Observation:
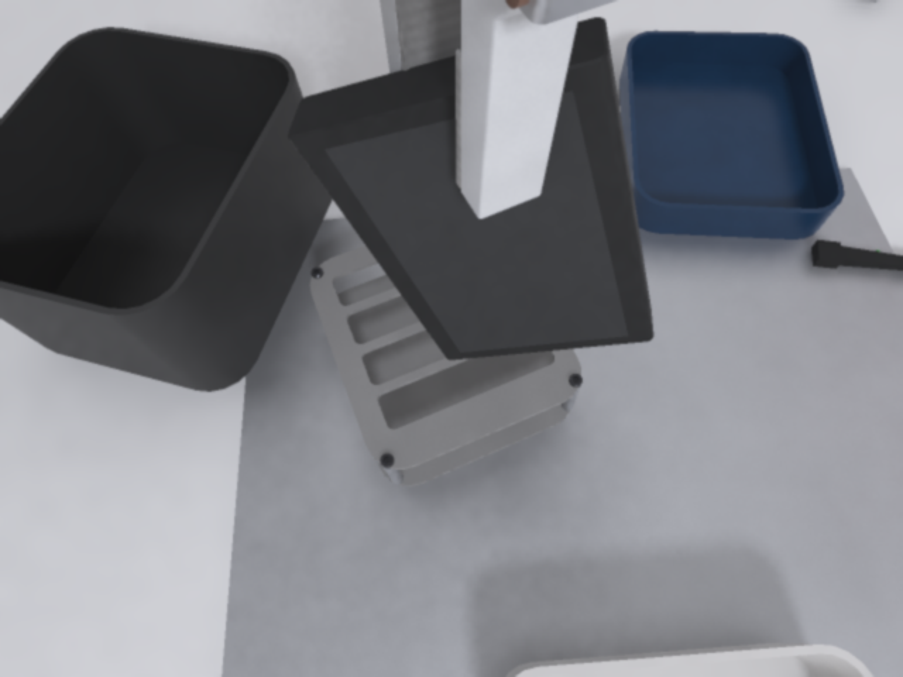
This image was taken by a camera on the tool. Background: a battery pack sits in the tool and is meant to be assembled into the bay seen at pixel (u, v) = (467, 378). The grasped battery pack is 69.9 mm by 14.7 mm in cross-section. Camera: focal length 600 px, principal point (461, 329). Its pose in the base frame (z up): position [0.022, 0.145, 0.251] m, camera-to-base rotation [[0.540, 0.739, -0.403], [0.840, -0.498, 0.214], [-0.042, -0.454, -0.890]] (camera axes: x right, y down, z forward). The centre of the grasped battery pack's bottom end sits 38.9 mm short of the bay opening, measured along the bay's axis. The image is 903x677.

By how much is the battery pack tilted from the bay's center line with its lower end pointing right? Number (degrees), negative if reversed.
18

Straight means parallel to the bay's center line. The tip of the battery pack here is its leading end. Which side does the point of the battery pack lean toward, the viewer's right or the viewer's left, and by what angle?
The viewer's right, 18°

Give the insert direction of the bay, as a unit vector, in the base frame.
[0.00, 0.00, -1.00]

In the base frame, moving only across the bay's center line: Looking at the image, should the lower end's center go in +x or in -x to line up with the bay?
-x

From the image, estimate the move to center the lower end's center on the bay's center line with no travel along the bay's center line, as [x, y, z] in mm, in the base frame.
[-15.1, -22.9, 0.0]

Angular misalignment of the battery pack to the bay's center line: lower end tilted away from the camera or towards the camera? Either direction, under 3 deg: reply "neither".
towards

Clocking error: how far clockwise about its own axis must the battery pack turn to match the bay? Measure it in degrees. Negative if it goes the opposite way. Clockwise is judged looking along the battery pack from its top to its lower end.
-27

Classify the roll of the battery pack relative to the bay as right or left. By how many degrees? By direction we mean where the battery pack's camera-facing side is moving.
27 deg left

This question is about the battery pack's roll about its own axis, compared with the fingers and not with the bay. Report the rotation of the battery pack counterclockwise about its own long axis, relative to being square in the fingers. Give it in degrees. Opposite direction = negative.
-29

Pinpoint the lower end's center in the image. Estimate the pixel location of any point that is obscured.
(544, 333)

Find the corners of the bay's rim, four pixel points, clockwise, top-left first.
(375, 395), (539, 328), (557, 361), (389, 431)

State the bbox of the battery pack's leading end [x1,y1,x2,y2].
[447, 305, 652, 360]

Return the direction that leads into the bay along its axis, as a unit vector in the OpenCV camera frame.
[0.04, 0.45, 0.89]

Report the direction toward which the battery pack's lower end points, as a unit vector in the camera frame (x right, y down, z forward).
[0.33, 0.53, 0.78]

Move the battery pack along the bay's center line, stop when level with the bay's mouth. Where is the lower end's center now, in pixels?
(536, 377)

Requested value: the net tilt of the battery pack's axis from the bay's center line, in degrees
19
